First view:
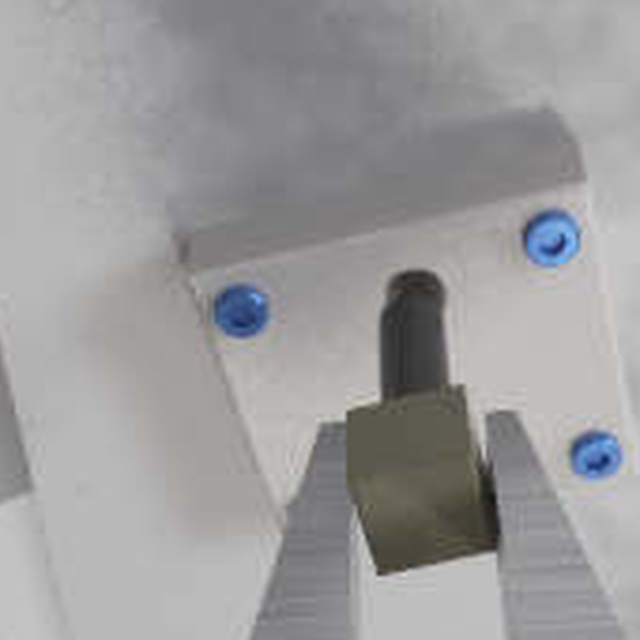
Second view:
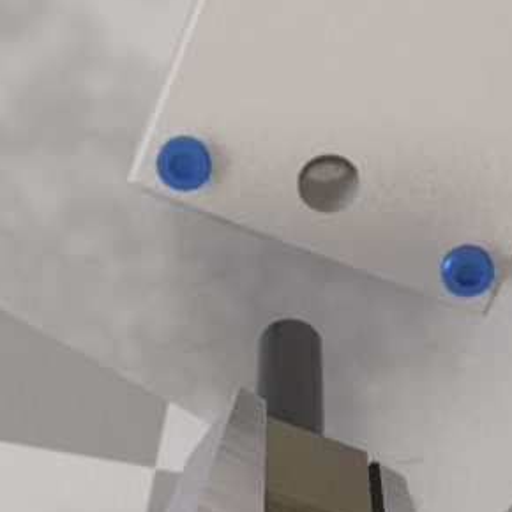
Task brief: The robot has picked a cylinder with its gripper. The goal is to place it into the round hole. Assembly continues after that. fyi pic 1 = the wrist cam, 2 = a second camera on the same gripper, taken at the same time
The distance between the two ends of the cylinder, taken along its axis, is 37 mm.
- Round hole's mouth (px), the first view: (415, 297)
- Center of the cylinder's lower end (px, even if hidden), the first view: (410, 321)
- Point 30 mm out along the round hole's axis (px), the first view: (423, 433)
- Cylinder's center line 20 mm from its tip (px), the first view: (417, 418)
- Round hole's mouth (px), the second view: (328, 183)
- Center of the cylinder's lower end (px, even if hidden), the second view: (290, 343)
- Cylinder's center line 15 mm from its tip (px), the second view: (289, 418)
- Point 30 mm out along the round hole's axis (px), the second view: (342, 286)
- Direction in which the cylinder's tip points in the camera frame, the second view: [0.01, -0.44, 0.90]
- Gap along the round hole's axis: 25 mm
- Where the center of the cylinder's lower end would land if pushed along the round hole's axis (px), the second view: (285, 253)
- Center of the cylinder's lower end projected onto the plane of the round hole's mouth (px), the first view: (404, 217)
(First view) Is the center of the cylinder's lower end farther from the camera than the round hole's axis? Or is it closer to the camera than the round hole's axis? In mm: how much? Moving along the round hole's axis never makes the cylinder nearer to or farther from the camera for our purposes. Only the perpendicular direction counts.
11 mm closer
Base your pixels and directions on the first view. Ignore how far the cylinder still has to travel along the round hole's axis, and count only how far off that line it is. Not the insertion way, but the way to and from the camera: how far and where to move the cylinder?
11 mm farther from the camera
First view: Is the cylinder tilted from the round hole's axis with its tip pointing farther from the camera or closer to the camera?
Farther
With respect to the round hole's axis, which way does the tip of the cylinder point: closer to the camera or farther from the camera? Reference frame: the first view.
Farther
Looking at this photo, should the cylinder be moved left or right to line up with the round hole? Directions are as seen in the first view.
It should be moved right.
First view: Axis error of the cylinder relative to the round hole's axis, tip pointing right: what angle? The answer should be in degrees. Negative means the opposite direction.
0
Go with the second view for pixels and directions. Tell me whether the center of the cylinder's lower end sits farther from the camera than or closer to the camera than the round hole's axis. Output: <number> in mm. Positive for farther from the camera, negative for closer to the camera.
+9
